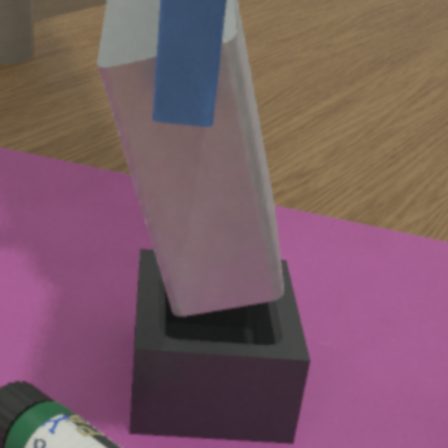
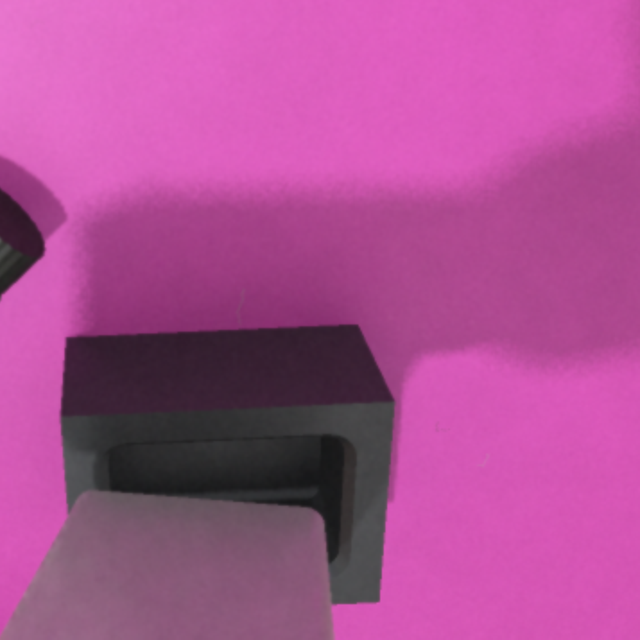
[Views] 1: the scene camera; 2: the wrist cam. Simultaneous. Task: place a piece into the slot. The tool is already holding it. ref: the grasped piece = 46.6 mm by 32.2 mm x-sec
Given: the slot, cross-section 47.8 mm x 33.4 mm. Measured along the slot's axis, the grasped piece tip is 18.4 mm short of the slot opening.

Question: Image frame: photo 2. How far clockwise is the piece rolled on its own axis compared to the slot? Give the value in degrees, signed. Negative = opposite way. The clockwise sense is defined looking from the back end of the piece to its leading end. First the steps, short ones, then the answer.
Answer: Across its leading end, its midline runs from (74, 570) to (321, 593)
Matched to the slot, that would run from (74, 574) to (321, 589)
So it's rolled about 2° clockwise
=> 2
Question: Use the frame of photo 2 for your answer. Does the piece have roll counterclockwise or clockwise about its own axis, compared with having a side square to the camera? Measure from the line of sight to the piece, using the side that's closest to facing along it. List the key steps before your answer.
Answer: Across its leading end, its midline runs from (74, 570) to (321, 593)
Square to the camera, that would run from (76, 551) to (319, 613)
So it's rolled about 9° counterclockwise
=> Counterclockwise
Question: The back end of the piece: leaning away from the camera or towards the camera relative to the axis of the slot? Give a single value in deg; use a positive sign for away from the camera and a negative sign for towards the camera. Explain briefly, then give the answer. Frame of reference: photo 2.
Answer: Leading end at (195, 581)
10 mm back along its center line: (190, 607)
If it were straight, that would be at (200, 622)
The difference has a component of 13.9 px towards the camera
At about 4.27 px/mm, that's 13.9 / 4.27 = 3.3 mm
Its back end leans asin(3.3 / 10) = 19° that way, so its leading end points away from the camera
=> -19
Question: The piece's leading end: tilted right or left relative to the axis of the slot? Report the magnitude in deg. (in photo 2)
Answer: 8 degrees right
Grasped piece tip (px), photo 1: (226, 258)
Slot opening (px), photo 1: (218, 299)
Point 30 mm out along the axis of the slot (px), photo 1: (229, 210)
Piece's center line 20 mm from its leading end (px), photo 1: (212, 201)
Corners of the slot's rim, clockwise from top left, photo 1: (165, 261), (263, 269), (277, 342), (165, 334)
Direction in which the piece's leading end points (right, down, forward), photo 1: [0.21, 0.66, 0.72]
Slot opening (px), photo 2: (227, 514)
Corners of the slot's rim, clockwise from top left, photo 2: (107, 452), (347, 441), (340, 572), (114, 582)
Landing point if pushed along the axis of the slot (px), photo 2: (188, 515)
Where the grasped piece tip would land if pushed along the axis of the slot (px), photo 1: (219, 312)
